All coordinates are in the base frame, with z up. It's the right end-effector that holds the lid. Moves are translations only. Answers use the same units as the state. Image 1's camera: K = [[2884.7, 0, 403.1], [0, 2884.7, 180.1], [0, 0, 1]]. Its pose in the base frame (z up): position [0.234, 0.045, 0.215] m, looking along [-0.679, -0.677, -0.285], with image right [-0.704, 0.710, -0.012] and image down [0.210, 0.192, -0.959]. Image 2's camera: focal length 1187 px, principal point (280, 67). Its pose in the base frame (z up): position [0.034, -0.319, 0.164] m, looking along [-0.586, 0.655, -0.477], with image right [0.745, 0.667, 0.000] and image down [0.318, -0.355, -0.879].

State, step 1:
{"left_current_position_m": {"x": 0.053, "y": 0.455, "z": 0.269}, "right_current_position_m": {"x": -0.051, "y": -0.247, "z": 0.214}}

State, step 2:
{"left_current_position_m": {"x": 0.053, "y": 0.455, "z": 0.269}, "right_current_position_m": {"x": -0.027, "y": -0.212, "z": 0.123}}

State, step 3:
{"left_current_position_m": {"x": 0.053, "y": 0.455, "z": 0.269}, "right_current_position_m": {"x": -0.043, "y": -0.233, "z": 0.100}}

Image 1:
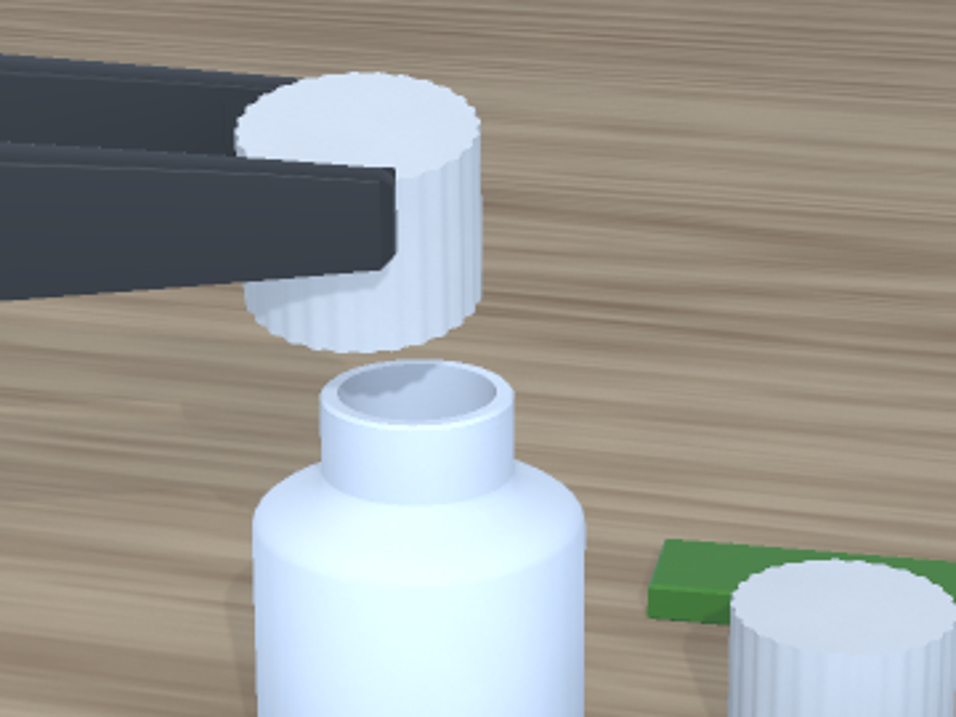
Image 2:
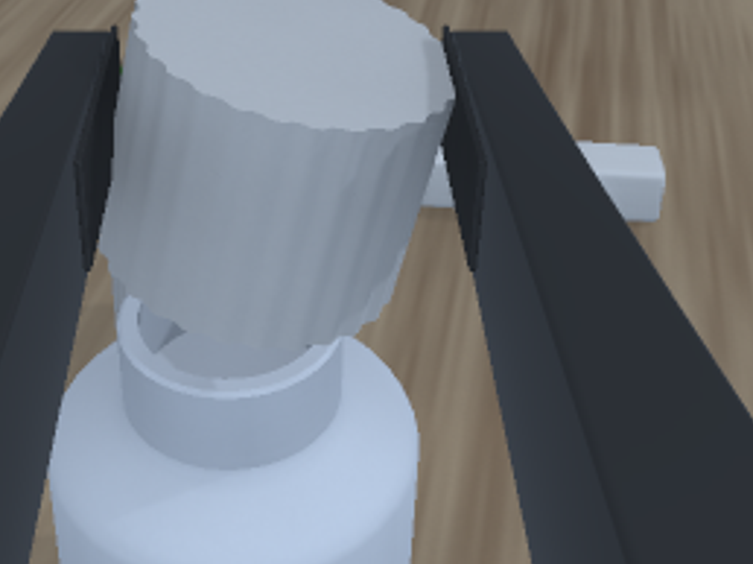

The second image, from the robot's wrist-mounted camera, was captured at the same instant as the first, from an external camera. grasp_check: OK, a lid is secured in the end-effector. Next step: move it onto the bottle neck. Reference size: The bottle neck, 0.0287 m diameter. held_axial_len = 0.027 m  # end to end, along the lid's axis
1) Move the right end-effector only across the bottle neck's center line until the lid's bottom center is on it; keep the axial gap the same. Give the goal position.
{"x": -0.050, "y": -0.229, "z": 0.100}
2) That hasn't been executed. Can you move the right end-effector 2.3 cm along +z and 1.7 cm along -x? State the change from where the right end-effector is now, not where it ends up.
{"x": -0.017, "y": 0.000, "z": 0.023}
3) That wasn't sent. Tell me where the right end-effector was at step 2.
{"x": -0.027, "y": -0.212, "z": 0.123}
